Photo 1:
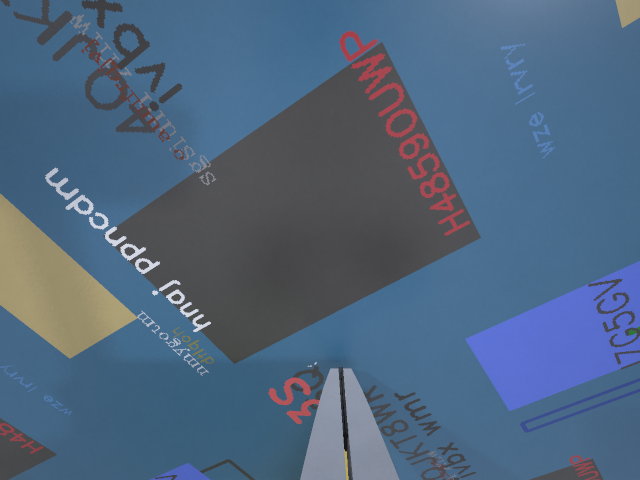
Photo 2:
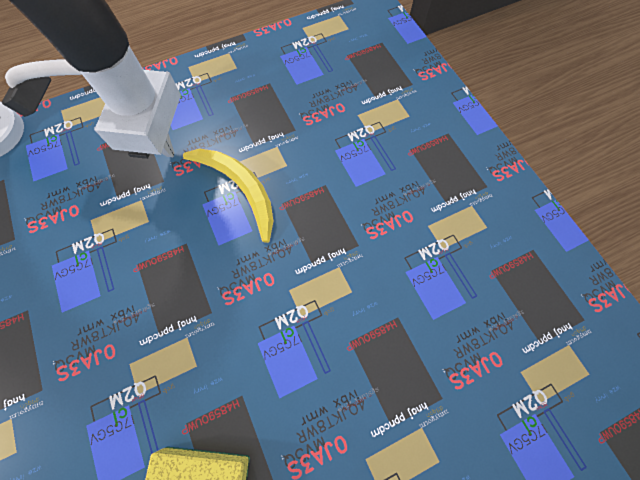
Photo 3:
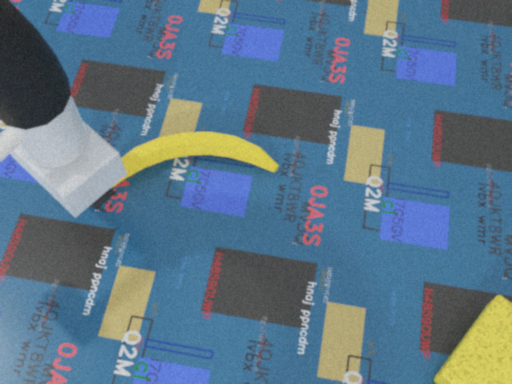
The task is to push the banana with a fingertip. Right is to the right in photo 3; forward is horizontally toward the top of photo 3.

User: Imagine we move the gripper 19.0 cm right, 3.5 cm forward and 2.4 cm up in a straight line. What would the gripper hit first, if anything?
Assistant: Nothing
